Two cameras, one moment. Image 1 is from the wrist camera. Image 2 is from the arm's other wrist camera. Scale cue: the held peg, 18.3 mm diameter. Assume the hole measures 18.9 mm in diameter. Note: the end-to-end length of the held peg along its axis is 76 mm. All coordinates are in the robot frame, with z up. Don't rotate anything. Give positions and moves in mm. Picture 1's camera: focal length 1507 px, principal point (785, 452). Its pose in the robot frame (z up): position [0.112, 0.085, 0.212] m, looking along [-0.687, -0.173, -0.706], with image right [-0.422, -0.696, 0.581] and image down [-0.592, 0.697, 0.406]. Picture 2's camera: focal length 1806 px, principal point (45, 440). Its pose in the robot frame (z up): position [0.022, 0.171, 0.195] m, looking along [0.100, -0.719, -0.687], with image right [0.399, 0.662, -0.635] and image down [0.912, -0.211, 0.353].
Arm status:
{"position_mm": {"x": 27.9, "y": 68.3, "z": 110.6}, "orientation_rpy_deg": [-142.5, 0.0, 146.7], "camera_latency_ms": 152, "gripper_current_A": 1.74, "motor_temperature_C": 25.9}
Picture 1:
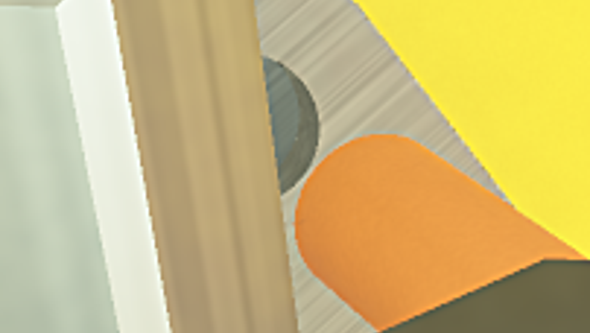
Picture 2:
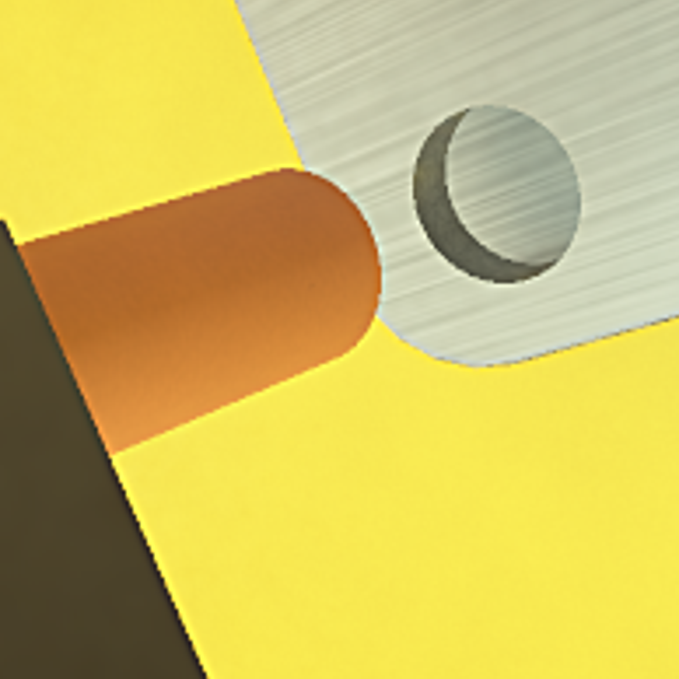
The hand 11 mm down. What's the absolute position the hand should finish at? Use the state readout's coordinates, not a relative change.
{"x": 27.9, "y": 68.3, "z": 99.6}
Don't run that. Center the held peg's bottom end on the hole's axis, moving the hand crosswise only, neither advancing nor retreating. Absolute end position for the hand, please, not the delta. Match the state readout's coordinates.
{"x": 30.8, "y": 70.4, "z": 110.6}
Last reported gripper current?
1.74 A
